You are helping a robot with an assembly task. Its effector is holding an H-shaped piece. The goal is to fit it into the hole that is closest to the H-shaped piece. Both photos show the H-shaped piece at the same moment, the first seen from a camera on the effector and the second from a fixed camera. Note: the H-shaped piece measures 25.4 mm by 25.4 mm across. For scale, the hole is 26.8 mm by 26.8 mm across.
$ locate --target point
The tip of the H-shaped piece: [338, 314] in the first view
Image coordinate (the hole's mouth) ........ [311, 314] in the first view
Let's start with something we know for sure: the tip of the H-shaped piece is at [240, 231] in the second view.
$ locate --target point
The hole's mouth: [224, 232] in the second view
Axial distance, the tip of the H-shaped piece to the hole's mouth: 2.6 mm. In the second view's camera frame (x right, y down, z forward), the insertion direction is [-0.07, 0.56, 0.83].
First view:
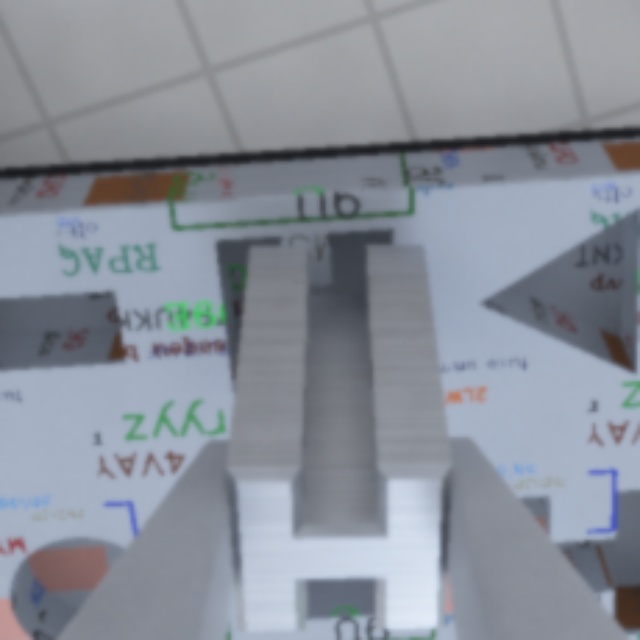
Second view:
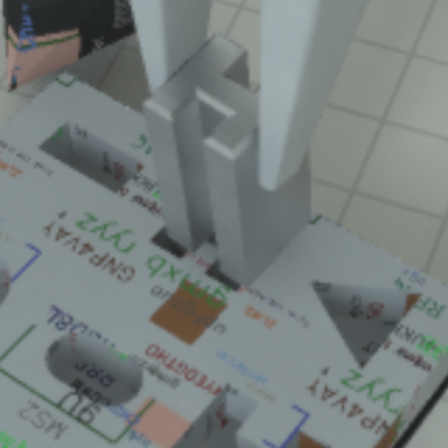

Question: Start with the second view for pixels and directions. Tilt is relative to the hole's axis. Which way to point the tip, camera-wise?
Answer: Toward the camera.
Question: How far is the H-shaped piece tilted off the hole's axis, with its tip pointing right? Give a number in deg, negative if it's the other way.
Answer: +4
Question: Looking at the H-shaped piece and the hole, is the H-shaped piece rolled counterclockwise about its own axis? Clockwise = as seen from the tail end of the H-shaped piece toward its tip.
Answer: No
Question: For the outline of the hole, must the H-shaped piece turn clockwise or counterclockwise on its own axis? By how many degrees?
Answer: Counterclockwise, 3 degrees
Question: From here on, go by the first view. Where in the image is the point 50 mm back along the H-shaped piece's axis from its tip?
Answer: [340, 537]
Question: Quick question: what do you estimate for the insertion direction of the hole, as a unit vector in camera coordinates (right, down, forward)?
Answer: [-0.03, -0.42, 0.91]
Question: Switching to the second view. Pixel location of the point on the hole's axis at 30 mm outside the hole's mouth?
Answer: [224, 150]
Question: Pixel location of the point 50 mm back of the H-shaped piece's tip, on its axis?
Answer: [226, 101]
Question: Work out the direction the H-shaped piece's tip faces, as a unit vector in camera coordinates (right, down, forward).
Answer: [0.00, 0.48, 0.88]
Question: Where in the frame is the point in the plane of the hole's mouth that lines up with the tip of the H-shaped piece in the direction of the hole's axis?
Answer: [240, 237]
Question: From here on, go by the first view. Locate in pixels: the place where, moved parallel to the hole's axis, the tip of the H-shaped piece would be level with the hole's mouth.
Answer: [338, 307]
